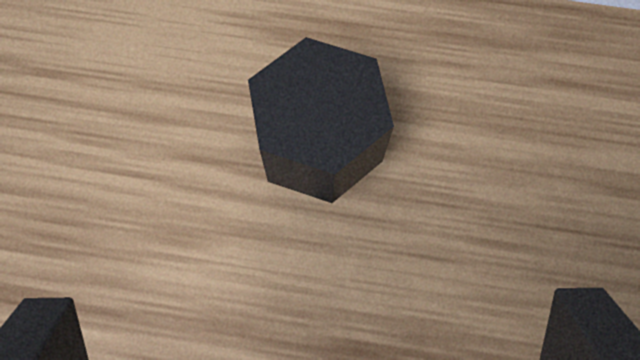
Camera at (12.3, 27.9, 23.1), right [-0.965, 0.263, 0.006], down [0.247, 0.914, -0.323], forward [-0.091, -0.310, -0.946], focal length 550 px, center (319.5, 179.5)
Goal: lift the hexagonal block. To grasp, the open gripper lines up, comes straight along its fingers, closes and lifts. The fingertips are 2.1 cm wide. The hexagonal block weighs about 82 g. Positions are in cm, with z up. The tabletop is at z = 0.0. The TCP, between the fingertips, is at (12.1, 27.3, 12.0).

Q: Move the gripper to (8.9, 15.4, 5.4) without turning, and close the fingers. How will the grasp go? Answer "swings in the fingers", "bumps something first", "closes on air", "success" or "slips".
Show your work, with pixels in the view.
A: Open fingertips: (197, 9) and (433, 6)
Their height above the table: 5.4 cm
Way in: clear.
Between the pads: nothing. They close 1.2 cm to the side of it.
Answer: closes on air

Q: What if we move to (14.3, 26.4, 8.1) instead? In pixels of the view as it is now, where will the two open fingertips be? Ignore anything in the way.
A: (57, 335) and (399, 329)

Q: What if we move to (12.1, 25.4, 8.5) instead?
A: (127, 271) and (464, 265)
